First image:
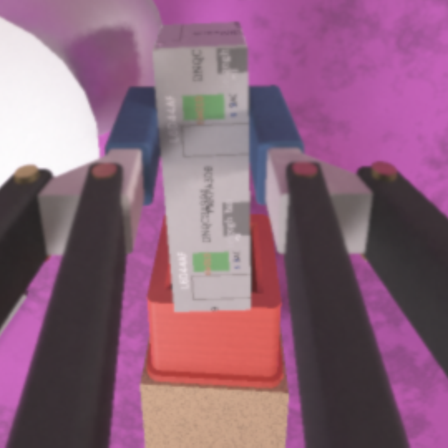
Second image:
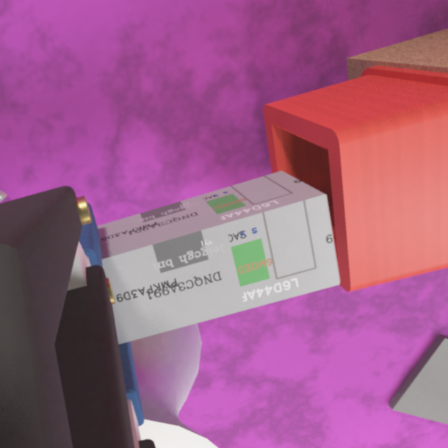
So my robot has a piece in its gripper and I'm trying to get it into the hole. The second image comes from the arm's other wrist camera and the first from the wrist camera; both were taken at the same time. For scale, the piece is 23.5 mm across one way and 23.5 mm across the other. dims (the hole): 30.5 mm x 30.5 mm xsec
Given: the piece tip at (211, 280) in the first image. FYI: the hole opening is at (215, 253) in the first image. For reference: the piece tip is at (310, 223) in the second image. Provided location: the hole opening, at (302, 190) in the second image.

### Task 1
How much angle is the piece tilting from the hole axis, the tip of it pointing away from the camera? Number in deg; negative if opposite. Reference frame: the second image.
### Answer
-1

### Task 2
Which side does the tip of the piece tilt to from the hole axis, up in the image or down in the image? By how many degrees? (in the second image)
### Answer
Up, 1°

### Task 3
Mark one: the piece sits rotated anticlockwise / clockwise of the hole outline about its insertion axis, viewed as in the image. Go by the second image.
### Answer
anticlockwise

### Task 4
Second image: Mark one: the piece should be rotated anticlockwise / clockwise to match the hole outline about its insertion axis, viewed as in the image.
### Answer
clockwise

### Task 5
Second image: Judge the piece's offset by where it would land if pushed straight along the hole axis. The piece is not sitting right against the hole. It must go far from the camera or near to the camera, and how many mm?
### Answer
Far from the camera, by 16.7 mm.

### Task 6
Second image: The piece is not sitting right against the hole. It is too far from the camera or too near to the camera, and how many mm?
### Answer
Too near to the camera, by 16.7 mm.
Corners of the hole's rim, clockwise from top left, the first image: (180, 223), (253, 226), (257, 288), (170, 284)
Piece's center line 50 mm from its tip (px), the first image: (205, 150)
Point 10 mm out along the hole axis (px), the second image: (268, 199)
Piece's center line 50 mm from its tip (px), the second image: (122, 277)
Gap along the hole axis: 6.8 mm
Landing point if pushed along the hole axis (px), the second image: (337, 216)
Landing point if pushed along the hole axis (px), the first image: (211, 296)

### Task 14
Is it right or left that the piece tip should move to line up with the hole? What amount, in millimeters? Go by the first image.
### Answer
Right, 1.3 mm

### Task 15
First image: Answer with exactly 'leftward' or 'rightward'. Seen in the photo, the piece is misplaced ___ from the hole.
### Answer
leftward
